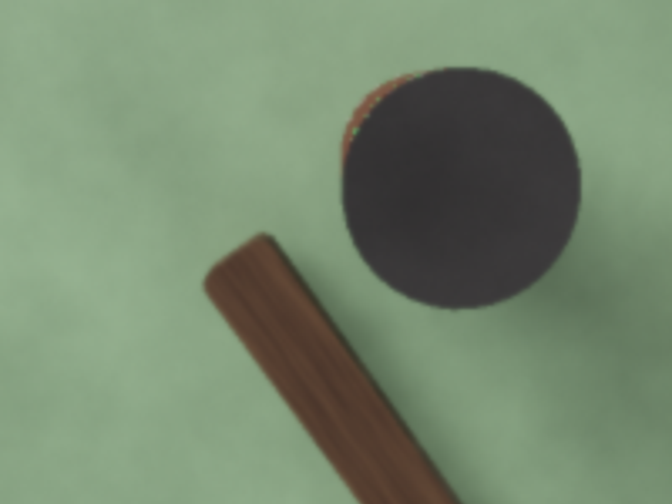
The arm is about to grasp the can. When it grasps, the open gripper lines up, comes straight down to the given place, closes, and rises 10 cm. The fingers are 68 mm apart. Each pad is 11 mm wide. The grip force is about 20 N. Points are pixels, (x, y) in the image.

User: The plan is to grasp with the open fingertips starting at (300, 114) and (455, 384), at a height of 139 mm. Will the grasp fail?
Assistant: Yes
